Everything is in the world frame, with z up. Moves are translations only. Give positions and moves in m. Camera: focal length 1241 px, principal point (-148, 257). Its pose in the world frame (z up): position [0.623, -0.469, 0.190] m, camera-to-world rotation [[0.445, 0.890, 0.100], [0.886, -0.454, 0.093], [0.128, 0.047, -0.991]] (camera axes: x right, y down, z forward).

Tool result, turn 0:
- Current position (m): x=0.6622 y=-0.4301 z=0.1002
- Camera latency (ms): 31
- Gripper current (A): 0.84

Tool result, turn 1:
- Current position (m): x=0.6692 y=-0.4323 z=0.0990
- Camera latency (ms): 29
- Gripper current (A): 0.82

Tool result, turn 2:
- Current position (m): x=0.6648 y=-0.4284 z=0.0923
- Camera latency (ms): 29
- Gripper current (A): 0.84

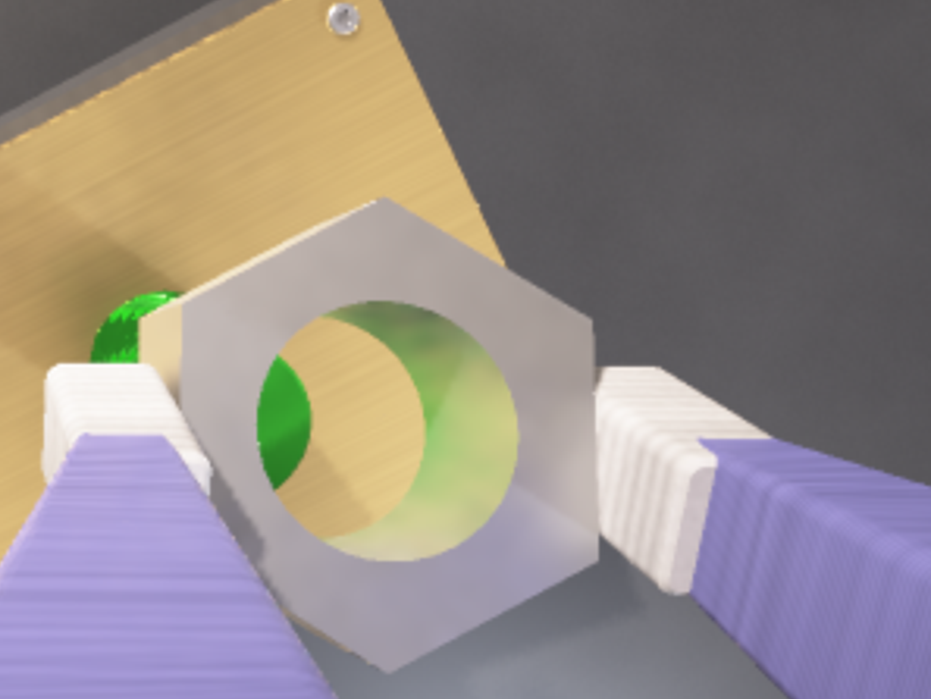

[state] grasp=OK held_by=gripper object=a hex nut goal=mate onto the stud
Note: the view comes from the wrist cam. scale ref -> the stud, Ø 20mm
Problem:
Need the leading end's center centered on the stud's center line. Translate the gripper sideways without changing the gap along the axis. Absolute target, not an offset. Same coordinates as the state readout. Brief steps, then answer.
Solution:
Now at x=0.6648 y=-0.4284 z=0.0923
Move by x=0.0043 y=-0.0044 z=-0.0008
x: 0.6648 + 0.0043 = 0.6691
y: -0.4284 - 0.0044 = -0.4328
z: 0.0923 - 0.0008 = 0.0915
Final answer: x=0.6691 y=-0.4328 z=0.0915
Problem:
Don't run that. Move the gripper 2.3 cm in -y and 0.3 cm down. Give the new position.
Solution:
x=0.6648 y=-0.4514 z=0.0893
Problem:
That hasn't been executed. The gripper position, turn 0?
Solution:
x=0.6622 y=-0.4301 z=0.1002
